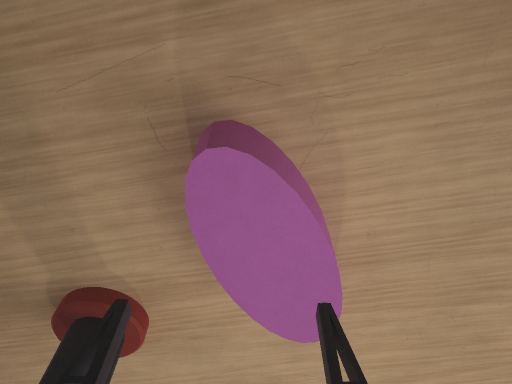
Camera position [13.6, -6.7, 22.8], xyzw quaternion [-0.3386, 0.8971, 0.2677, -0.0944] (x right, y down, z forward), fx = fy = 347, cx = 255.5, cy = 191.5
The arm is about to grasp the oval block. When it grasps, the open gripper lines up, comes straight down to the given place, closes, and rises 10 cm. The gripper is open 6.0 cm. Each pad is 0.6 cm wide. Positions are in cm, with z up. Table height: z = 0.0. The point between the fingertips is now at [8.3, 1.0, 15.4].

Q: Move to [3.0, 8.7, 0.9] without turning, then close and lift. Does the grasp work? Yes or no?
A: No

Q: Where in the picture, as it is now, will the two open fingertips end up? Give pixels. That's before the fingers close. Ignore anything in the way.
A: [195, 234] and [269, 236]

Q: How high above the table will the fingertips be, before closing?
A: 0.9 cm

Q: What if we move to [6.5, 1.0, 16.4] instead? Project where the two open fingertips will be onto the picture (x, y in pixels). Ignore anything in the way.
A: [171, 357] and [361, 361]

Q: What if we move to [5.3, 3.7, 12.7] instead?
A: [179, 315] and [312, 317]
